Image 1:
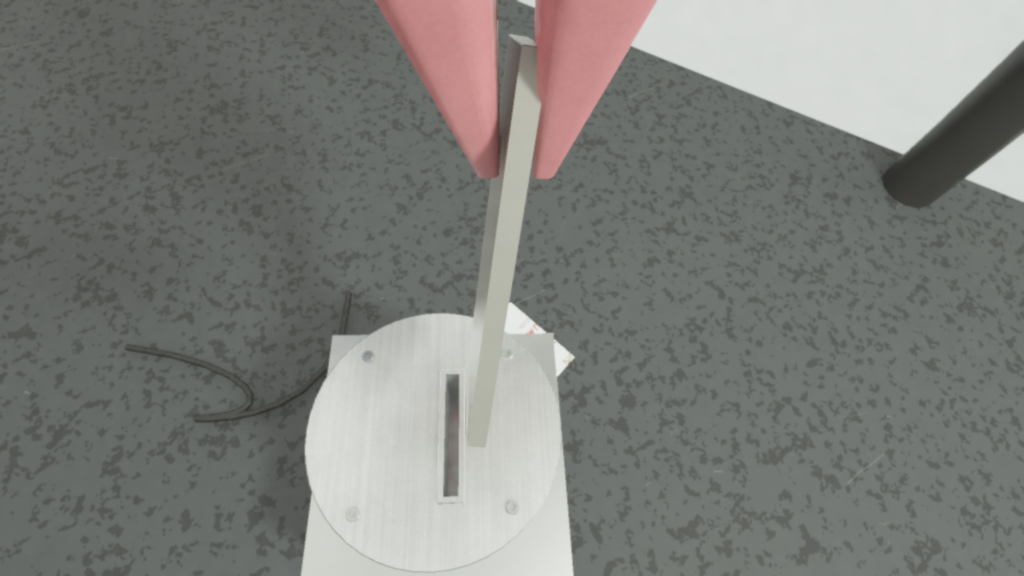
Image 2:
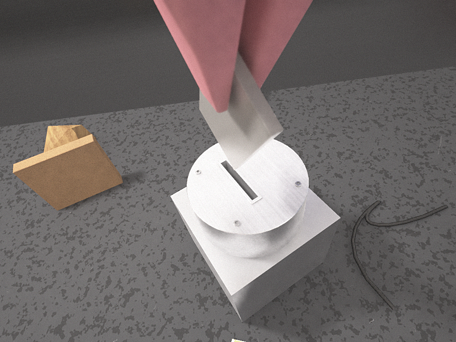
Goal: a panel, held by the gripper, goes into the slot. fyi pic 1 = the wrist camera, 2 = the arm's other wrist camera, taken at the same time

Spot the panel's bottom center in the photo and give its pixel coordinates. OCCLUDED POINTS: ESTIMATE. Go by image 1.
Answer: (476, 388)
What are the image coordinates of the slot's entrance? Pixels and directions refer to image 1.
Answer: (451, 431)
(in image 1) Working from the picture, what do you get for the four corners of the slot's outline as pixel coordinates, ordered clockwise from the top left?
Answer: (445, 374), (459, 373), (458, 496), (442, 497)
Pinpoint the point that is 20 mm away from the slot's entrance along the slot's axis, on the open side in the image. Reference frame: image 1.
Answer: (449, 420)
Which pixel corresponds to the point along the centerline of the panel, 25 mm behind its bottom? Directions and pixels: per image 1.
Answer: (487, 313)
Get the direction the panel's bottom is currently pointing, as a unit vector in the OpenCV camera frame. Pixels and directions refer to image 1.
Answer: [-0.15, 0.87, 0.47]
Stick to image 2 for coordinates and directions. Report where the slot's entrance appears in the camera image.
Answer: (238, 179)
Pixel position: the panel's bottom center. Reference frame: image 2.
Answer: (219, 137)
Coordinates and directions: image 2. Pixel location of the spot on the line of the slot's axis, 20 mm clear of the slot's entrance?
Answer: (235, 162)
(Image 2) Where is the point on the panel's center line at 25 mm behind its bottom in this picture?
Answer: (223, 127)
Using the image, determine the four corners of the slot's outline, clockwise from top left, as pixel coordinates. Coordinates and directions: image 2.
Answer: (220, 163), (226, 160), (258, 196), (252, 200)
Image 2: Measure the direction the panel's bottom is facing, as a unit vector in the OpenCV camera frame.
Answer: [-0.11, 0.11, 0.99]
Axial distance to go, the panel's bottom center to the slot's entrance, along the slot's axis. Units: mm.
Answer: 51.8 mm
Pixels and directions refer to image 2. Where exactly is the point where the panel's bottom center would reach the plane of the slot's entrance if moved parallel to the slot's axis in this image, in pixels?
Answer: (229, 186)
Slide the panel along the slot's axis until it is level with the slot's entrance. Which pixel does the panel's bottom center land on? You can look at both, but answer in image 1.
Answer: (476, 426)
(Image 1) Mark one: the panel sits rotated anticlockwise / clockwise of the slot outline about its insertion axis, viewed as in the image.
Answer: clockwise
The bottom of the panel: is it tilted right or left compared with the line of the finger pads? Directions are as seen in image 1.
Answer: Left
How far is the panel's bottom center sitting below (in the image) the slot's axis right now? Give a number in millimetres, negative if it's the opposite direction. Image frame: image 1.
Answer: -2.0
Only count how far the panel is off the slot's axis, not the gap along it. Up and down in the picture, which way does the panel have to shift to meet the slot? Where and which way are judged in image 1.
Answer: Down
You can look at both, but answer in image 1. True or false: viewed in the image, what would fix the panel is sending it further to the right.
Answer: False
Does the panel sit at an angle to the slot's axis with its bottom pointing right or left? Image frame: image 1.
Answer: Left
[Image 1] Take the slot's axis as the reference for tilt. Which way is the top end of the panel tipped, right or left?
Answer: It's tipped right.
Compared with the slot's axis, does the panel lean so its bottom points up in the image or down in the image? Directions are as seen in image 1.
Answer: Down
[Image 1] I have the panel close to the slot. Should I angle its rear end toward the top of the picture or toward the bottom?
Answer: Bottom
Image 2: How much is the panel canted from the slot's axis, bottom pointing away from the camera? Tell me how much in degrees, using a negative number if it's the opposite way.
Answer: 34
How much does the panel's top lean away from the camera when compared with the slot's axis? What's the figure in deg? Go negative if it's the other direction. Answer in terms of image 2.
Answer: -34
